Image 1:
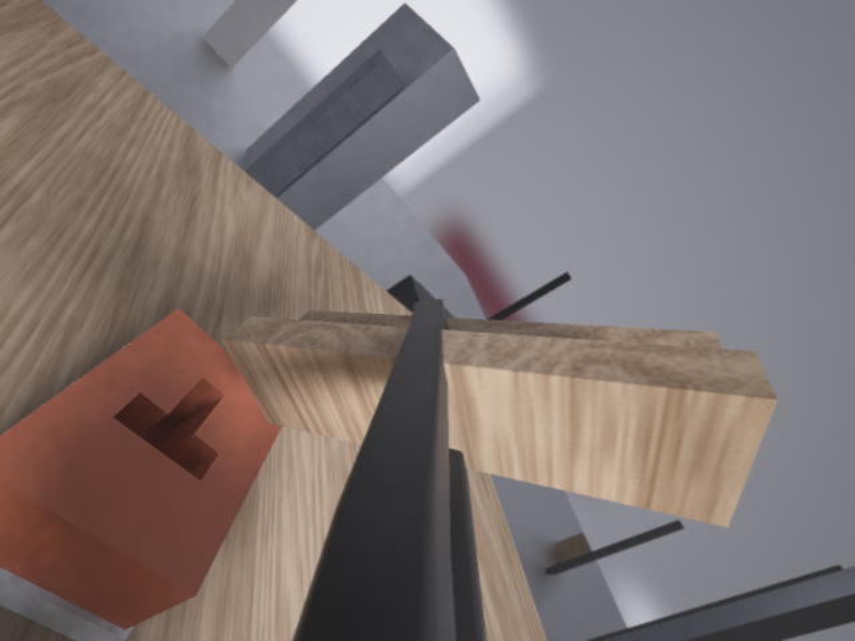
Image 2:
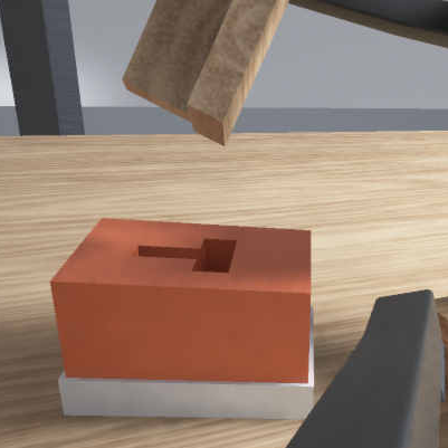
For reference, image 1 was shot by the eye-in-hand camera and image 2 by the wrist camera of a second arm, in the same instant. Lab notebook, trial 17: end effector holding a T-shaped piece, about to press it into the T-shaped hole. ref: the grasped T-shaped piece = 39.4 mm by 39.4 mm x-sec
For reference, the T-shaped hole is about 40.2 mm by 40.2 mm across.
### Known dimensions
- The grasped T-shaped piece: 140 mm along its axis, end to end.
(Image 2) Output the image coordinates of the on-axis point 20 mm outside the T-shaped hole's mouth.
[181, 206]
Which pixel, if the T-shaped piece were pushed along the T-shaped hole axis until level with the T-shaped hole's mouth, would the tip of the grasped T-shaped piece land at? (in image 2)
[184, 252]
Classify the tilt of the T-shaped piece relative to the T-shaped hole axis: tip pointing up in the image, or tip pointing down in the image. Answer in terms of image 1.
Up
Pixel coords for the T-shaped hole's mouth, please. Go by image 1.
[189, 414]
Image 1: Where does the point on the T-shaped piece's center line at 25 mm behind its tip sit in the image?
[336, 356]
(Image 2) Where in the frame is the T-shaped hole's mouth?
[184, 253]
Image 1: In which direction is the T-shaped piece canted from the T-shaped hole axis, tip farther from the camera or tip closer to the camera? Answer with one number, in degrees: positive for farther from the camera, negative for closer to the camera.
18
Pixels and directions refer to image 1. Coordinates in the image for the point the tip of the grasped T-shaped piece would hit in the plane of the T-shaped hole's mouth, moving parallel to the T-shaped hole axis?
[190, 415]
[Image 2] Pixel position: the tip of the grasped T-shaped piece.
[175, 110]
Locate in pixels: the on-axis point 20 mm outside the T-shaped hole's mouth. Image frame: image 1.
[220, 393]
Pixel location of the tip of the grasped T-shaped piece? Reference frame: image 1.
[284, 350]
